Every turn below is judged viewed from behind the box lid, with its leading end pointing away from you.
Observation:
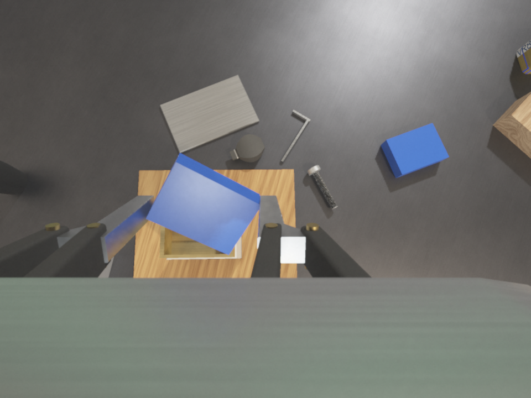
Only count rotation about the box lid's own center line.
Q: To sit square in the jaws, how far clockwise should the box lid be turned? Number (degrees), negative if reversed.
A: -31.7

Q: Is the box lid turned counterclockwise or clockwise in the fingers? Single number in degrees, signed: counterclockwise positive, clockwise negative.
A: -31.7
